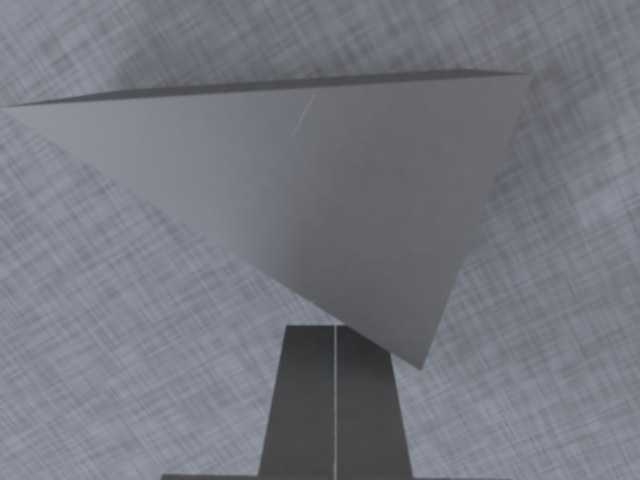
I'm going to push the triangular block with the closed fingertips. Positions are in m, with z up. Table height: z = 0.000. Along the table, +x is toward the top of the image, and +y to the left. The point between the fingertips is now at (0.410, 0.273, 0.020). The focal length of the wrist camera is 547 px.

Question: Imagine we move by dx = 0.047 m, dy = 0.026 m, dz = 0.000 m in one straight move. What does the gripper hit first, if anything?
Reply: The triangular block

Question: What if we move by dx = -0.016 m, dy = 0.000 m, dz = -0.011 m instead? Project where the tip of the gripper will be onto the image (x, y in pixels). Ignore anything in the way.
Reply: (334, 402)

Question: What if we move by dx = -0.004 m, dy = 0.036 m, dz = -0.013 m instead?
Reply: (190, 352)
